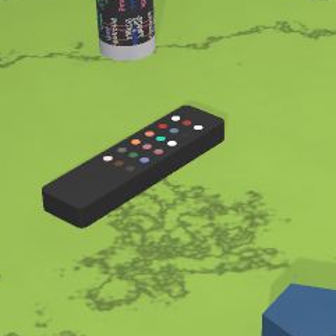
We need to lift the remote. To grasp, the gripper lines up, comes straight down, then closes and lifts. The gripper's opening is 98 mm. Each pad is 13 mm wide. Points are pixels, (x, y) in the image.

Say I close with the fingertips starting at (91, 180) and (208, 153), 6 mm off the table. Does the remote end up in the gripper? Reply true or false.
false
